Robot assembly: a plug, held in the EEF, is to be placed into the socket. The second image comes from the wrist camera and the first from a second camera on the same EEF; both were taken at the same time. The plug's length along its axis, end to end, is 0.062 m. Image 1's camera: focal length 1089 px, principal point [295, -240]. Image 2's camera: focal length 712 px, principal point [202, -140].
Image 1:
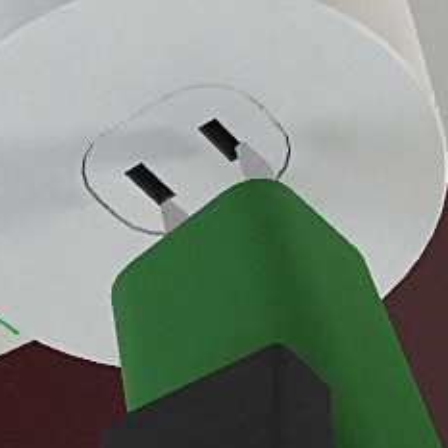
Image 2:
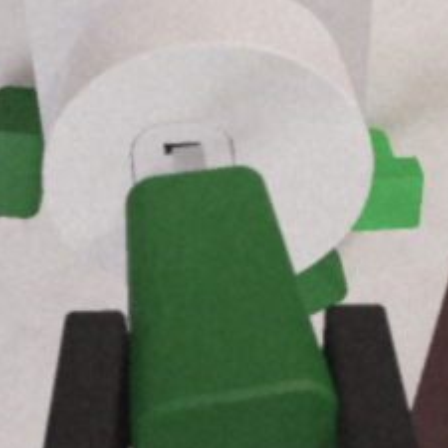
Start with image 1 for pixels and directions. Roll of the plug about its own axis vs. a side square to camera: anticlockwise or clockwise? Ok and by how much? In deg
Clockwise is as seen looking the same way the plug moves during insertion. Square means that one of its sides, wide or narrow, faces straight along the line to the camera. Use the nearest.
25° anticlockwise
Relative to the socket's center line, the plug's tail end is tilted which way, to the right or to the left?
right
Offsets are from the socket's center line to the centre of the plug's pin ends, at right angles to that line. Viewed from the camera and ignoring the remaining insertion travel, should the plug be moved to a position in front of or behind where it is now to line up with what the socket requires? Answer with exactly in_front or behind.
behind
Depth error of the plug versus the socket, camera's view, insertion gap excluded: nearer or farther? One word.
nearer
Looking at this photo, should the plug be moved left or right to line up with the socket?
It should be moved left.
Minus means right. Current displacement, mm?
-4 mm
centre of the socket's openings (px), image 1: [186, 162]
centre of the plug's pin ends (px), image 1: [215, 182]
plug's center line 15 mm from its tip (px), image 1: [240, 272]
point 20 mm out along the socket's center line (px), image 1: [184, 285]
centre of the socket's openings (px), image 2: [183, 170]
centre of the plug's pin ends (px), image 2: [188, 175]
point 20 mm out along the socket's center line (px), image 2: [184, 249]
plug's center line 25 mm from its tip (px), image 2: [203, 262]
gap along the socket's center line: 5 mm
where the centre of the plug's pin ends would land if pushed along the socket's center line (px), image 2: [188, 156]
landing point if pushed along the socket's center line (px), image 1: [214, 154]
